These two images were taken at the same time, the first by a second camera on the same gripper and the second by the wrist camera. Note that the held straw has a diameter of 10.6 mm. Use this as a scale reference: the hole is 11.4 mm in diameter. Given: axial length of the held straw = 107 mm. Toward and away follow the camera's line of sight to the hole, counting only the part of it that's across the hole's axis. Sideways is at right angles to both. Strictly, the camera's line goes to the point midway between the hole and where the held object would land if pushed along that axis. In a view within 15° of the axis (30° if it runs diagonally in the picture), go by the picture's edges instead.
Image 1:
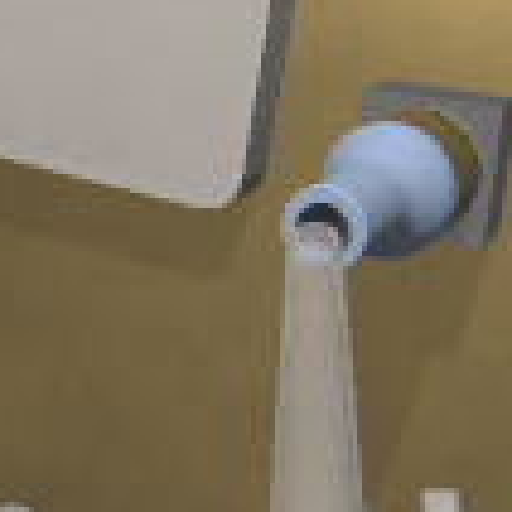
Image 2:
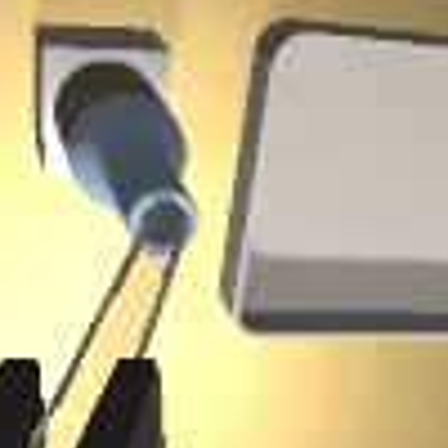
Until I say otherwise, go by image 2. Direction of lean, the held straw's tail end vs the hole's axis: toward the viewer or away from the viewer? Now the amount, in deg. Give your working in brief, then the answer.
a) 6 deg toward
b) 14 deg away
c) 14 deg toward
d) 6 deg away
Tip at (168, 224)
50 mm back along its center line: (134, 301)
If it were straight, that would be at (221, 326)
The difference has a component of 54.2 px toward the viewer
At about 4.59 px/mm, that's 54.2 / 4.59 = 11.8 mm
Its tail end leans asin(11.8 / 50) = 14° that way, so its tip points away from the viewer
=> c
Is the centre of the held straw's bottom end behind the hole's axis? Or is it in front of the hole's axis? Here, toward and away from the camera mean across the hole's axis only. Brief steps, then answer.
Image 2: tip at (168, 224), hole at (164, 223)
Image 1: tip at (313, 248), hole at (322, 231)
Let g be the gap along the axis, d the offset away from image 2's camera, and s the offset to the right in image 2
s ≈ 0.7 mm
In image 2 it looks 0.6 mm out along the axis: 0.43 g + 0.9 d = 0.6
In image 1 it looks 1.8 mm across the axis (down is positive): -0.97 d - 0.22 s = 1.8
Solving: g = 5.6 mm, d = -2.0 mm
=> in front
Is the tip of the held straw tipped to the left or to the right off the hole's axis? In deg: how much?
right, 14 deg
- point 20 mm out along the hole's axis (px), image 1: (288, 253)
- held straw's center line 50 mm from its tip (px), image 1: (315, 367)
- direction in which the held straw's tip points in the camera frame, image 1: [0.02, -0.28, 0.96]
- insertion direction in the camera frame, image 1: [0.34, -0.14, 0.93]
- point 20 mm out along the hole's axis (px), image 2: (182, 258)
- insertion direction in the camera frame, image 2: [-0.29, -0.50, 0.82]
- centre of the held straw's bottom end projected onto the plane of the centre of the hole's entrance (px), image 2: (163, 215)
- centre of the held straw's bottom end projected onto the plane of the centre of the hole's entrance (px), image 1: (322, 242)
